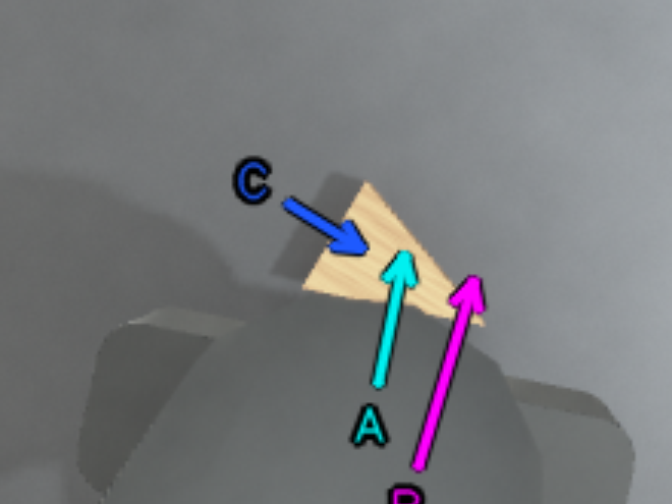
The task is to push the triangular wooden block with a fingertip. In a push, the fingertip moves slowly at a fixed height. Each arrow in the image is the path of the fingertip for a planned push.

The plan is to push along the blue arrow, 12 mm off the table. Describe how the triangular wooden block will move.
It slides along with almost no turn.
